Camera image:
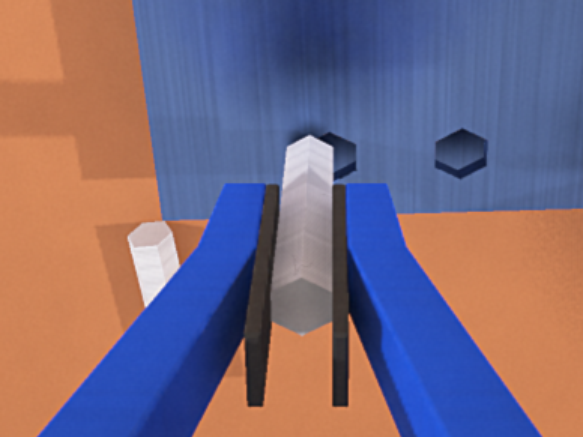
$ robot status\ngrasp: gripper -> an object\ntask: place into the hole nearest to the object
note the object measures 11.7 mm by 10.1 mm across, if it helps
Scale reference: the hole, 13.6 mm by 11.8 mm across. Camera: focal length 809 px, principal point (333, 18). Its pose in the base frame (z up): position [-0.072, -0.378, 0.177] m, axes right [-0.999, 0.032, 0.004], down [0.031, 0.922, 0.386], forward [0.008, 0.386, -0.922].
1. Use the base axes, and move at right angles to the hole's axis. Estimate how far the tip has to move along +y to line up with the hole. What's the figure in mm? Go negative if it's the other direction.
1.9
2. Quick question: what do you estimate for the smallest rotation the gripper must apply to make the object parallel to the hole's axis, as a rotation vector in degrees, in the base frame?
[-4, 0, 0]
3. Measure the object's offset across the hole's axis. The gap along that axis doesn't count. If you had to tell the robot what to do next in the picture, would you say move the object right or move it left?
I'd say move it right.
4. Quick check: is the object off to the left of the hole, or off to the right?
It's off to the left.
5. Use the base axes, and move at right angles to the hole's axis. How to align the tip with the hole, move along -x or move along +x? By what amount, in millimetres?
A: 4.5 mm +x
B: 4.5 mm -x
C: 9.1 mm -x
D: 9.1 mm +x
B
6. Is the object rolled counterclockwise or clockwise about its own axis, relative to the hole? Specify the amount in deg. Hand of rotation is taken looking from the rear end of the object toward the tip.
1.8° clockwise
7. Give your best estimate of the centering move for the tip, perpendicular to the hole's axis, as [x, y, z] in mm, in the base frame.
[-4.5, 1.9, 0.0]
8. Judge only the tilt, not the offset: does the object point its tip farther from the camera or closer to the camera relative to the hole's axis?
Farther
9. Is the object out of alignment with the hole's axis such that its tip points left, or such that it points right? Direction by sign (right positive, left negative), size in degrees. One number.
0.3
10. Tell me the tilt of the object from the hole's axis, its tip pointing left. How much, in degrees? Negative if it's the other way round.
-0.3
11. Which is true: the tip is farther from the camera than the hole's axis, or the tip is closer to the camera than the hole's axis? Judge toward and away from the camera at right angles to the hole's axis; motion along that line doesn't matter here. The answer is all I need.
Closer
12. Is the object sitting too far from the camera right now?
No
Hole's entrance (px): (330, 158)
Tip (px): (309, 158)
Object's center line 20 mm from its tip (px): (307, 207)
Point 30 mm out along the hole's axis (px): (330, 242)
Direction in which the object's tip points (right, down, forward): [0.00, -0.33, 0.94]
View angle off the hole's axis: 32.5°
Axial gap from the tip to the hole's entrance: 2.9 mm
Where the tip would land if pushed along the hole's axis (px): (310, 151)
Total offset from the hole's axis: 4.9 mm
